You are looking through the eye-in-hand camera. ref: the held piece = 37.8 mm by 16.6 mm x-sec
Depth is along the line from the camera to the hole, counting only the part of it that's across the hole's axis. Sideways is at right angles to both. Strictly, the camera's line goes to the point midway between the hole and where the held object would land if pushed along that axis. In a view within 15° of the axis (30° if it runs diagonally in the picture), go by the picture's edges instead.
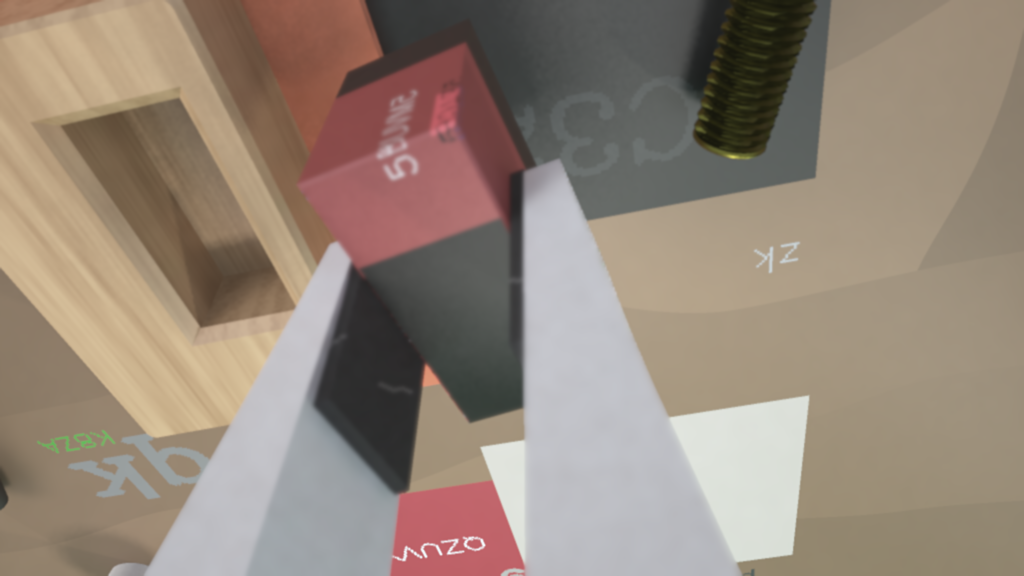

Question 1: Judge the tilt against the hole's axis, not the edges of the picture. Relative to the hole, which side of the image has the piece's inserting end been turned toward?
Right

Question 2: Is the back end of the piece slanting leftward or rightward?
It slants leftward.

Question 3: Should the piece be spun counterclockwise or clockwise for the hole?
Clockwise

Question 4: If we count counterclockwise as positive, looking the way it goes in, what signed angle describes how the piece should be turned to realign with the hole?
-11°

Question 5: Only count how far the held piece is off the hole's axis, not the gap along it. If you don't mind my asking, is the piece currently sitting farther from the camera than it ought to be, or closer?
closer

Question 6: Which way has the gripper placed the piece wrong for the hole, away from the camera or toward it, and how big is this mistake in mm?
Toward the camera, 28.0 mm.

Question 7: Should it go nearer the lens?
No

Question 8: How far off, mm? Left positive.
-34.9 mm

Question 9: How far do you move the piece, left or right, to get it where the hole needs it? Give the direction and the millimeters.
34.9 mm left

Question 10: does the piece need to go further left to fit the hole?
yes
